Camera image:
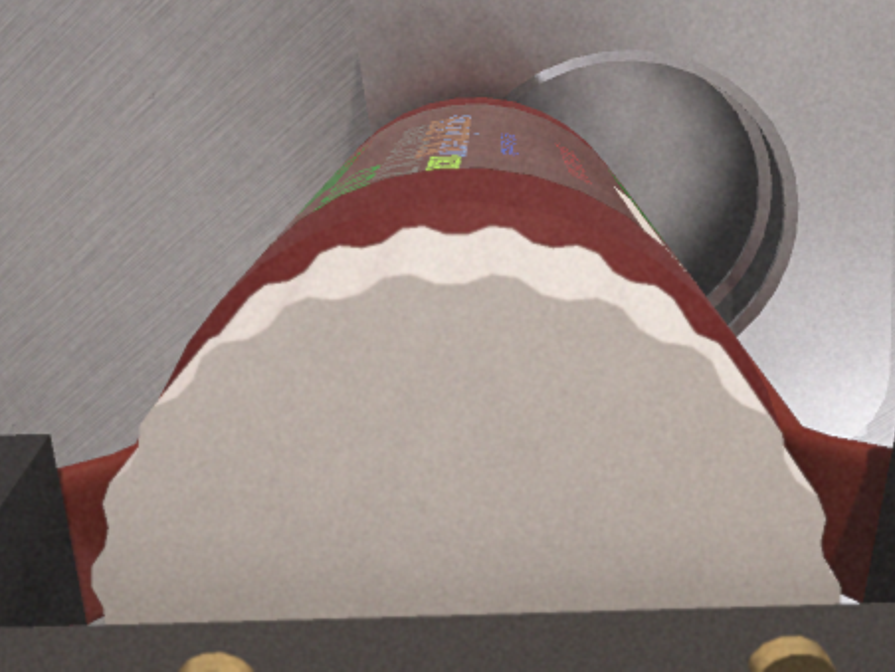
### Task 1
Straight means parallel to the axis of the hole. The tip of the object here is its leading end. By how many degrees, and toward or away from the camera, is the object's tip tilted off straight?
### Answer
5 degrees, away from the camera.
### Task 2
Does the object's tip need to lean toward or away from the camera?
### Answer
It needs to lean toward the camera.
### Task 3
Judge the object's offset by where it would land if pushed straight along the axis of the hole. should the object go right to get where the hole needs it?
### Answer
yes
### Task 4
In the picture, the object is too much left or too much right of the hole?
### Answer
Too much left
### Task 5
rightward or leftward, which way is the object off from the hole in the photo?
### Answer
leftward
